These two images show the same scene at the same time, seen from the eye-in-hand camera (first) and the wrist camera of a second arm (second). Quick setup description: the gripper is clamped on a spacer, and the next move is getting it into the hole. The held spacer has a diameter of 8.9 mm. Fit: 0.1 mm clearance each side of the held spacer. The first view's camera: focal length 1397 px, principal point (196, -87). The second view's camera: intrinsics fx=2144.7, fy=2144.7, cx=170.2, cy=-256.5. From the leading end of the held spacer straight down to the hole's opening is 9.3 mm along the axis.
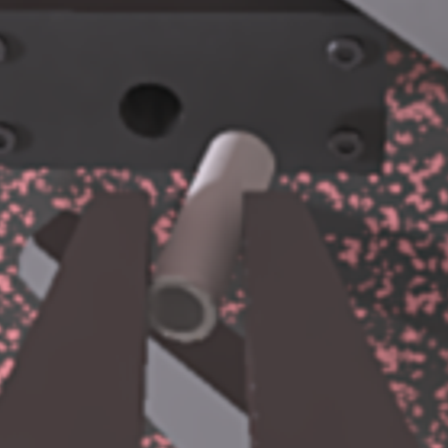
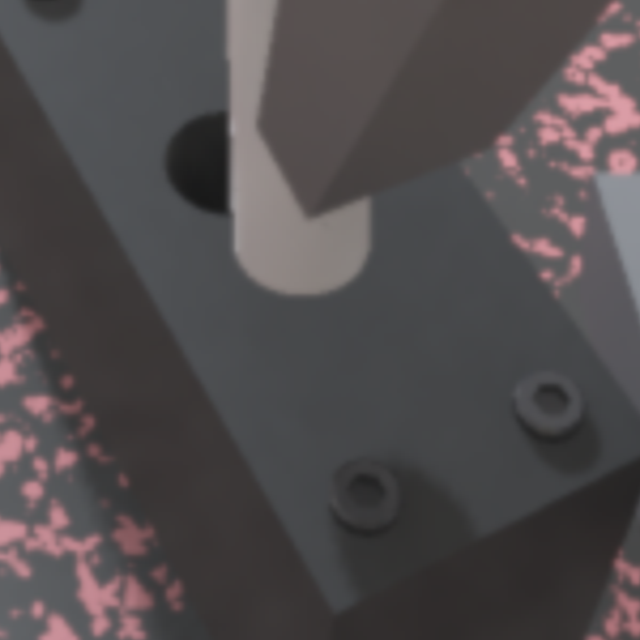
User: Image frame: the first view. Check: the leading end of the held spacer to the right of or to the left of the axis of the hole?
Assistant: Right

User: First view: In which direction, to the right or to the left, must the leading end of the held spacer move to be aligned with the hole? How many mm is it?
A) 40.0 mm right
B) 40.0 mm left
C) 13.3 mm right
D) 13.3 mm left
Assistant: D

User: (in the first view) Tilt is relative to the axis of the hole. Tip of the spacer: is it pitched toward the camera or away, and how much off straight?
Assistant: Toward, 2°

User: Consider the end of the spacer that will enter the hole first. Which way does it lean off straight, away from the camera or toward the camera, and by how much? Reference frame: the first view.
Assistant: Toward the camera, 2°

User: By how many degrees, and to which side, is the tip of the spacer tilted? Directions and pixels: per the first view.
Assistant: 9° to the right

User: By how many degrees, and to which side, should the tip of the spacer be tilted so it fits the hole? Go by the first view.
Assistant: 9° to the left
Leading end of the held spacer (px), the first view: (241, 161)
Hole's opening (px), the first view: (151, 110)
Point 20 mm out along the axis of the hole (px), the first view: (131, 192)
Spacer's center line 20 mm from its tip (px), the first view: (203, 249)
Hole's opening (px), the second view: (226, 162)
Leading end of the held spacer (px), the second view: (301, 242)
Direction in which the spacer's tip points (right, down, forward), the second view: [0.04, 0.81, 0.58]
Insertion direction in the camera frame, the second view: [-0.04, 0.72, 0.70]
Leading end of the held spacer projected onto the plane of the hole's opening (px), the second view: (291, 315)
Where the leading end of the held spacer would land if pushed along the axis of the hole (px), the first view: (245, 124)

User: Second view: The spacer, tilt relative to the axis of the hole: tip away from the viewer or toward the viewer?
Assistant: Toward
